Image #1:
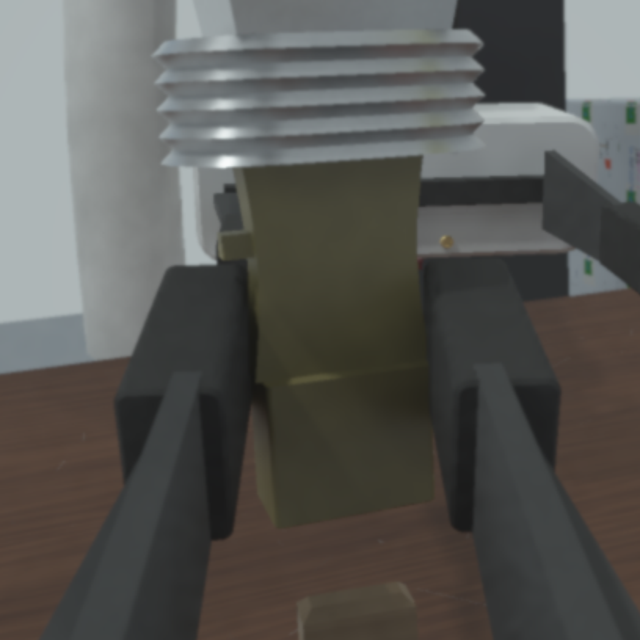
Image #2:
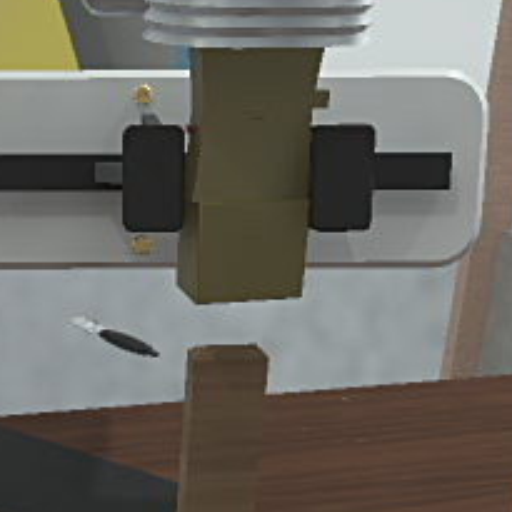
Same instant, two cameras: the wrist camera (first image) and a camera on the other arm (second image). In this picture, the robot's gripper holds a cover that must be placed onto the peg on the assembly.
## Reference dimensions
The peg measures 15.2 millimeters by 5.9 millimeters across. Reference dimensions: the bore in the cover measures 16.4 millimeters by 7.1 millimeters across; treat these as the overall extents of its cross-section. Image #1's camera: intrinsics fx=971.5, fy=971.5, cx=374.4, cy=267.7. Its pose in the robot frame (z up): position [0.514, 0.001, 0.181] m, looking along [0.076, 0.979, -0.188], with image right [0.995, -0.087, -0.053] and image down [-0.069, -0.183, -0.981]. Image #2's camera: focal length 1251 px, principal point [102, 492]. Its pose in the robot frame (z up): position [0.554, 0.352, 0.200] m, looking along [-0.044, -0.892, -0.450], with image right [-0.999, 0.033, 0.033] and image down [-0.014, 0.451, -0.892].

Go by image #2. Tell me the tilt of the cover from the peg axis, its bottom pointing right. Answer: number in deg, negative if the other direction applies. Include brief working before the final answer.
Bottom at [238, 291]
30 mm back along its center line: [250, 130]
If it were straight, that would be at [251, 131]
The difference has a component of 1.7 px left
At about 5.59 px/mm, that's 1.7 / 5.59 = 0.3 mm
Its rear end leans asin(0.3 / 30) = 1° that way, so its bottom points right
Final answer: 1

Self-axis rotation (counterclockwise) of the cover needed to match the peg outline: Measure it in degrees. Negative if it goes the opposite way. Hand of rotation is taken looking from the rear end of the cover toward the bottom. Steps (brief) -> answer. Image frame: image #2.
Across its bottom, its midline runs from [184, 295] to [290, 288]
Matched to the peg, that would run from [183, 293] to [292, 290]
So it's rolled about 5° counterclockwise
Final answer: -5

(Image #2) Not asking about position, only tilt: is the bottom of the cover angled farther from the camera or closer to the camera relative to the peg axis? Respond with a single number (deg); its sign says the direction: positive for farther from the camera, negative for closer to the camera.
0

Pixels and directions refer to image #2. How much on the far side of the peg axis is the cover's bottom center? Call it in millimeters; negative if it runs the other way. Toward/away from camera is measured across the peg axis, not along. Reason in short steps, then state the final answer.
Image #2: bottom at [238, 291], peg at [228, 347]
Image #1: bottom at [344, 497], peg at [355, 594]
Let g be the gap along the axis, d the offset away from image #2's camera, and s the offset to the right in image #2
s ≈ 0.9 mm
In image #2 it looks 10.6 mm out along the axis: 0.94 g + 0.34 d = 10.6
In image #1 it looks 12.4 mm out along the axis: 0.87 g - 0.49 d + 0.06 s = 12.4
Solving: g = 12.4 mm, d = -3.2 mm
Final answer: -3.2

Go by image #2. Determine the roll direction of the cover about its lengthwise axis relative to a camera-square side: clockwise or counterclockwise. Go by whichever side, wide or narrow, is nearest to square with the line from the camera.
Counterclockwise

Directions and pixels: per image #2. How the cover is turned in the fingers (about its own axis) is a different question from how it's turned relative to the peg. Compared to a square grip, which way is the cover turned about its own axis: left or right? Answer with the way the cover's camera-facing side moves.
Right
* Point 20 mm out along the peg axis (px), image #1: [346, 452]
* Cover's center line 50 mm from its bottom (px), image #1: [325, 119]
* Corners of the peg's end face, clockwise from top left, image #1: [308, 596], [396, 581], [402, 592], [311, 607]
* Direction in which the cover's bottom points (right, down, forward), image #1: [0.04, 0.98, 0.19]
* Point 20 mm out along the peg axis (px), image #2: [236, 247]
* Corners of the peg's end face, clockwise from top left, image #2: [196, 345], [256, 343], [260, 348], [200, 350]
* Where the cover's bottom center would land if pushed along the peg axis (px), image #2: [232, 353]
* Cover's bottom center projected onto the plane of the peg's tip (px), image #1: [350, 582]

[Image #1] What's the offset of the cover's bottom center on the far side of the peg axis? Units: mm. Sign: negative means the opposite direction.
3.2

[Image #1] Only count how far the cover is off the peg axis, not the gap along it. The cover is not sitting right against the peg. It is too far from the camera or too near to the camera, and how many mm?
Too far from the camera, by 3.2 mm.
